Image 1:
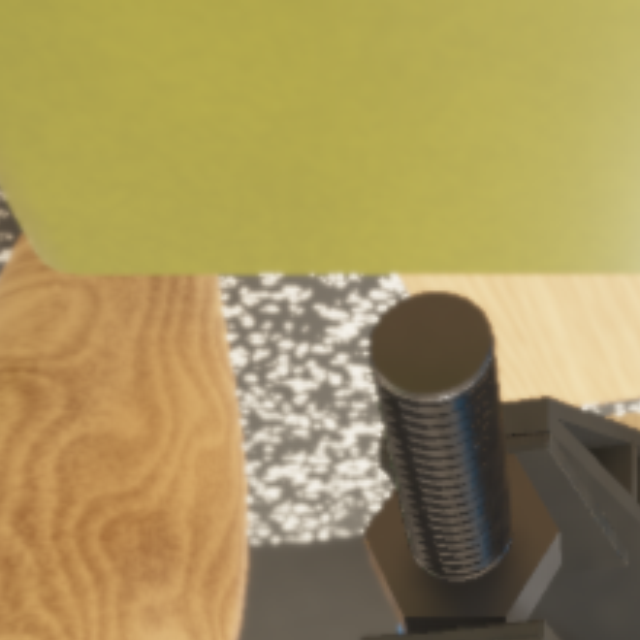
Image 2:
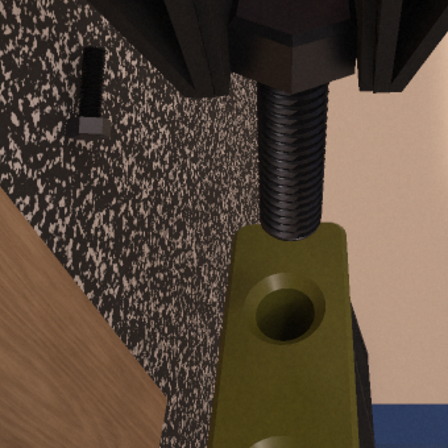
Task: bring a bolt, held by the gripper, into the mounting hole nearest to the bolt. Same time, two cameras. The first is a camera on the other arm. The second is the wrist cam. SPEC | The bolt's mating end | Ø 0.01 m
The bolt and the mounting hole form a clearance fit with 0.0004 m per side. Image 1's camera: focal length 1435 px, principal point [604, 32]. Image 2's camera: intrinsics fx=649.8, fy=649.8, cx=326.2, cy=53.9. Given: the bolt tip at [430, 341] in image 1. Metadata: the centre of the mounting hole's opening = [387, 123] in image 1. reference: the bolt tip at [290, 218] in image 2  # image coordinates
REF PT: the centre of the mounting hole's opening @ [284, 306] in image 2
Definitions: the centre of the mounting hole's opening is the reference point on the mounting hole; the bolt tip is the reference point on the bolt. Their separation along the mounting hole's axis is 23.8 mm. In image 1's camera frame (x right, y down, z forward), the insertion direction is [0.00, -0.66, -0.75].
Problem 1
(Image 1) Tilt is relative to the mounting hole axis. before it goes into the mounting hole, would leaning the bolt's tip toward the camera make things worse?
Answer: no

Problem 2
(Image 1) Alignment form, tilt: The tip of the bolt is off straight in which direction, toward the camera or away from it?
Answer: The tip is off straight by 3.5° away from the camera.

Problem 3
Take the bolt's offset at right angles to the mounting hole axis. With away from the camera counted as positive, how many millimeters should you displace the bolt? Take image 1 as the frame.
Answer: 2.5 mm

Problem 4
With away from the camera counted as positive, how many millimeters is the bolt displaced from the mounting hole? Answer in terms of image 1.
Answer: -2.5 mm
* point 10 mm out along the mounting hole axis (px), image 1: [403, 212]
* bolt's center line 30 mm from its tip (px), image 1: [459, 524]
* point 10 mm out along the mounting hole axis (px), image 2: [281, 270]
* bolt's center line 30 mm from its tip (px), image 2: [293, 61]
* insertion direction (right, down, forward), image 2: [0.02, 0.83, 0.56]
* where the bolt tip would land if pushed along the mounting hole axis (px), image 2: [297, 310]
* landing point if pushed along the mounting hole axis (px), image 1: [396, 153]
